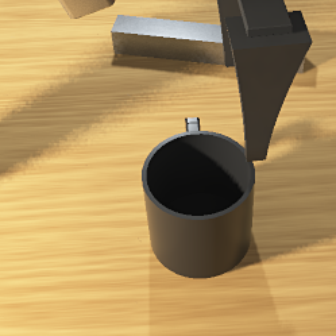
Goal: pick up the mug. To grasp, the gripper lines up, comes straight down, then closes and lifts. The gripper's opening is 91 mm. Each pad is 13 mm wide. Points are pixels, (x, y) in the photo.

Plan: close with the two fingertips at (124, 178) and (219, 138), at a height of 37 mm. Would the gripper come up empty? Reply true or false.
false
